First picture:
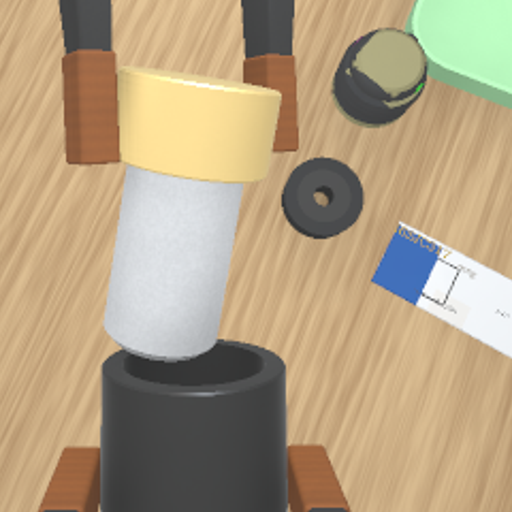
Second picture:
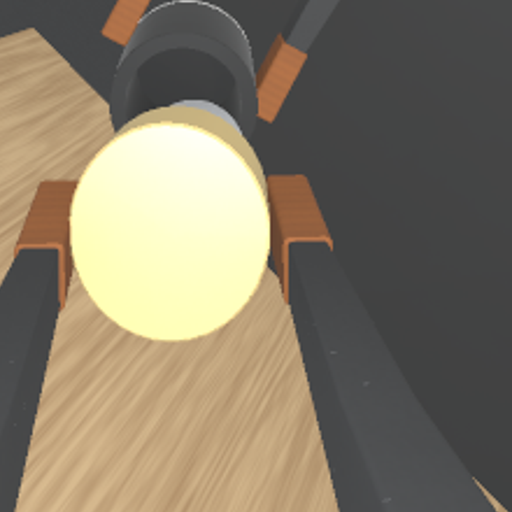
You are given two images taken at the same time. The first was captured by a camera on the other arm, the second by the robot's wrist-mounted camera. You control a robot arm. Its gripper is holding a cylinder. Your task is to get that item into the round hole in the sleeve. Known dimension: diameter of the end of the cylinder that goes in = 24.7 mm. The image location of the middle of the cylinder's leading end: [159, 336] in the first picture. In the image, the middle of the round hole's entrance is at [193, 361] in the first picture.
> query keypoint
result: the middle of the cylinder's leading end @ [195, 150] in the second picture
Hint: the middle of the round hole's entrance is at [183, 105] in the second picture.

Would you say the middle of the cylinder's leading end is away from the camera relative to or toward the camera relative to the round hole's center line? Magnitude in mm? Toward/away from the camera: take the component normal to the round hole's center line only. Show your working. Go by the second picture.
The second picture: leading end at [195, 150], round hole at [183, 105]
The first picture: leading end at [159, 336], round hole at [193, 361]
Let g be the gap along the axis, d the offset away from the second picture's camera, and s the offset to the right in the second picture
s ≈ 3.9 mm
In the second picture it looks 10.2 mm out along the axis: 0.4 g + 0.92 d - 0.02 s = 10.2
In the first picture it looks 5.1 mm out along the axis: 0.96 g + 0.26 d - 0.11 s = 5.1
Solving: g = 3.1 mm, d = 9.8 mm
Answer: Away, 9.8 mm
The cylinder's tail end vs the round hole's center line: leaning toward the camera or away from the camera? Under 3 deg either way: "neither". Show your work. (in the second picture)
If it were straight, the cylinder would be seen about 27° from end-on
It's seen about 13° from end-on
Its tail end leans 27 - 13 = 14° toward the camera, so its leading end points away from the camera
Answer: Toward
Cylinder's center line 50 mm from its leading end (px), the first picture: [195, 110]
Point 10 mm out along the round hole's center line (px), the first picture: [193, 312]
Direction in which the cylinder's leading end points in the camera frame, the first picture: [-0.16, 0.98, 0.12]
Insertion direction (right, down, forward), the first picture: [0.00, 1.00, -0.07]
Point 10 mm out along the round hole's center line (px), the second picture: [181, 123]
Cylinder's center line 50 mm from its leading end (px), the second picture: [172, 217]
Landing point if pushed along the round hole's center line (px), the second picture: [195, 144]
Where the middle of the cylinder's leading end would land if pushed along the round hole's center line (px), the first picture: [159, 351]
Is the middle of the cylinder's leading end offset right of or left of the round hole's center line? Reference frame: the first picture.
Left
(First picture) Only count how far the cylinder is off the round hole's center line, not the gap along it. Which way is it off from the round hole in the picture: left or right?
Left
